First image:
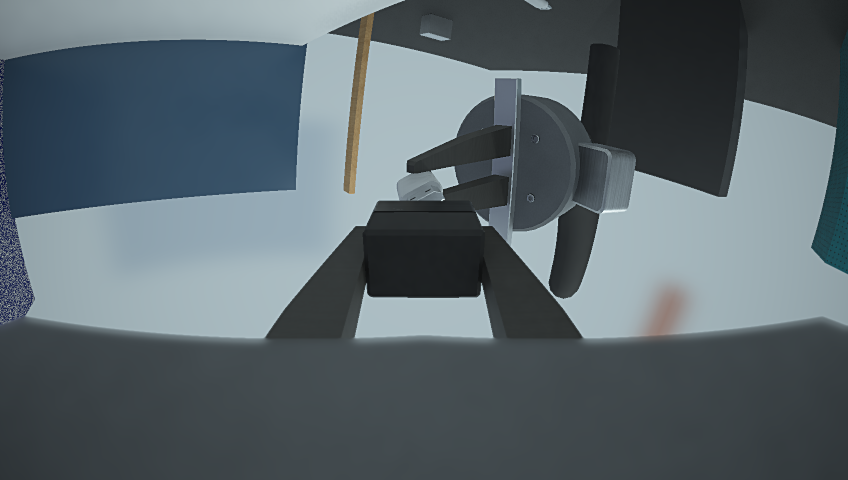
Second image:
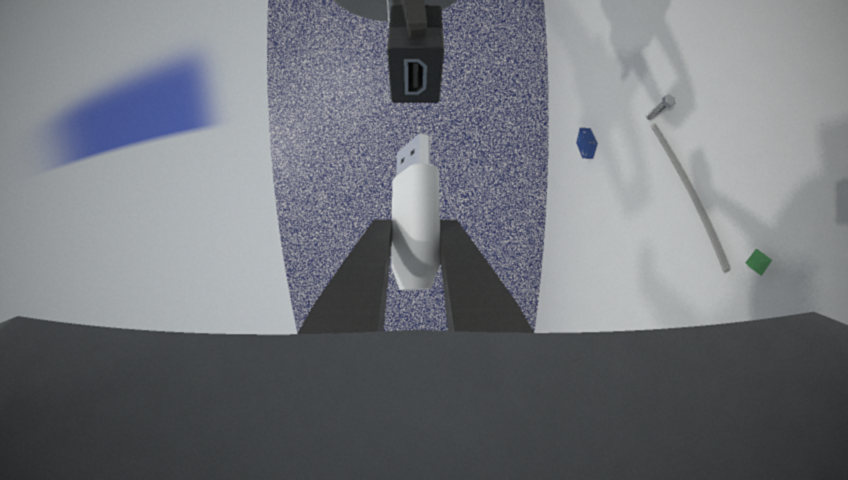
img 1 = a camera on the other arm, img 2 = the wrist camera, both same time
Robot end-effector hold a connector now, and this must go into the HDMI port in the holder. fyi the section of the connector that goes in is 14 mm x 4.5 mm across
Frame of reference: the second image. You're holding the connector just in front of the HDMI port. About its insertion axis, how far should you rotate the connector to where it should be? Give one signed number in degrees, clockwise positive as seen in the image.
-27°

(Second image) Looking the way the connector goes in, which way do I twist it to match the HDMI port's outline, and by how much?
Counterclockwise, 27°

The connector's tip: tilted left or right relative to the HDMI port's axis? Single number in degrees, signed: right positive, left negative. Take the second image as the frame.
0

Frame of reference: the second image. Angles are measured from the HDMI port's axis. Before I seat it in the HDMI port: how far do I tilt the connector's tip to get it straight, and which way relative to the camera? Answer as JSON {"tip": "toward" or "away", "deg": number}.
{"tip": "away", "deg": 8}

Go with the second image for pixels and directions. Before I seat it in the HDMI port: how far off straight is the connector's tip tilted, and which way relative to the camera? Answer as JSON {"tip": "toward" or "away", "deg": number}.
{"tip": "toward", "deg": 8}
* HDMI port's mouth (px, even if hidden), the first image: (424, 229)
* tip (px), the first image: (424, 203)
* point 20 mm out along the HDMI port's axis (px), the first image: (424, 208)
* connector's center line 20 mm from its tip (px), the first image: (418, 189)
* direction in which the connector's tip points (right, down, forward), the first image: [0.13, 0.38, -0.92]
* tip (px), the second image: (414, 144)
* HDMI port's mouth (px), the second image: (415, 77)
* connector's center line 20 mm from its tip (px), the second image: (414, 213)
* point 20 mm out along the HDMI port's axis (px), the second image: (415, 126)
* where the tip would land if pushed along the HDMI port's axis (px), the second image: (415, 77)
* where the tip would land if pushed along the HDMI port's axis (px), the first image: (424, 229)

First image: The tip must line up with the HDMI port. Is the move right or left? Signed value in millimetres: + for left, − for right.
0.1

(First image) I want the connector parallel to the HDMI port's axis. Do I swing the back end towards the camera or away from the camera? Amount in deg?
0°
